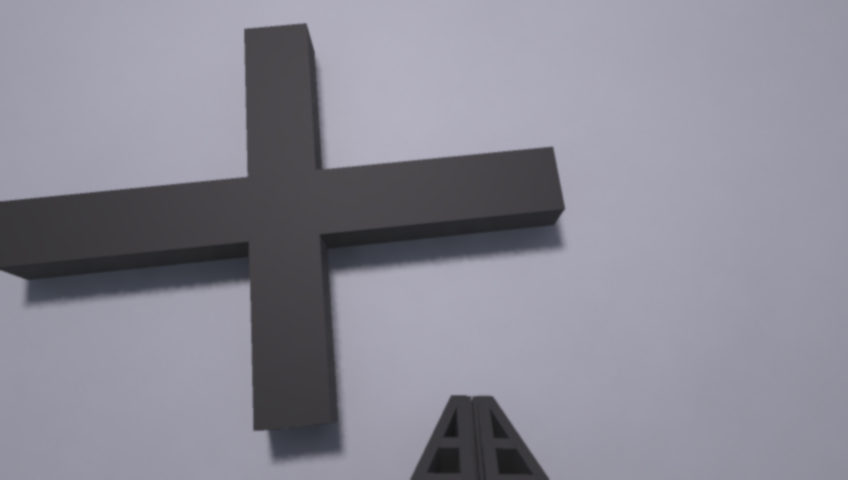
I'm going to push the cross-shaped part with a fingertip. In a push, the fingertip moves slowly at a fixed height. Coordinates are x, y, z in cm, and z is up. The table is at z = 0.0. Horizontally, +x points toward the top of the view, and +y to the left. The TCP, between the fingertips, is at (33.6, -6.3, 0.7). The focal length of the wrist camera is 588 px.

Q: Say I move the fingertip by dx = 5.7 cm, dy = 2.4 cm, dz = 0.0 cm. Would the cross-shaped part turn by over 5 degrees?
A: Yes.
